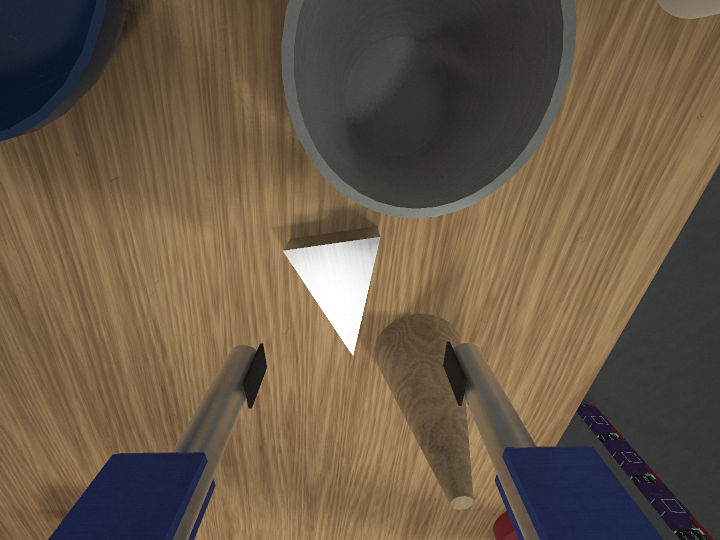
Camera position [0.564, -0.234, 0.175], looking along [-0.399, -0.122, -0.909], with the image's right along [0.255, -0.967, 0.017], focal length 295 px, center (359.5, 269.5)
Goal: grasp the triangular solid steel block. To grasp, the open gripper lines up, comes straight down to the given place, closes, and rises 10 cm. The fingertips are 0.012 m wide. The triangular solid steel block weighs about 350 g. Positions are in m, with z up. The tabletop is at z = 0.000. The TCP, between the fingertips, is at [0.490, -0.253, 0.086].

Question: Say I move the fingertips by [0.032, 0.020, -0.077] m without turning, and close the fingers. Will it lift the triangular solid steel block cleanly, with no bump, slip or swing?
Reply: No.

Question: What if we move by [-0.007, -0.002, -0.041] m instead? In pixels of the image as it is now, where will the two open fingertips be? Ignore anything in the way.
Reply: [288, 313] and [421, 312]

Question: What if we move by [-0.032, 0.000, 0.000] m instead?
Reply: [255, 412] and [417, 410]

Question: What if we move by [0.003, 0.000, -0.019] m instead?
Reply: [278, 319] and [435, 318]

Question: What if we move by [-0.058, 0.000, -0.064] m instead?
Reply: [280, 356] and [385, 355]

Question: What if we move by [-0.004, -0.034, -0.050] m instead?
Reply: [351, 311] and [474, 310]

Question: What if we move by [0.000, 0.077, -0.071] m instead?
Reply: [162, 245] and [284, 244]

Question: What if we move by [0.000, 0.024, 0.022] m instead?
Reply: [166, 388] and [391, 386]

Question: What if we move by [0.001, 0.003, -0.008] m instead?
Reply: [264, 337] and [433, 336]
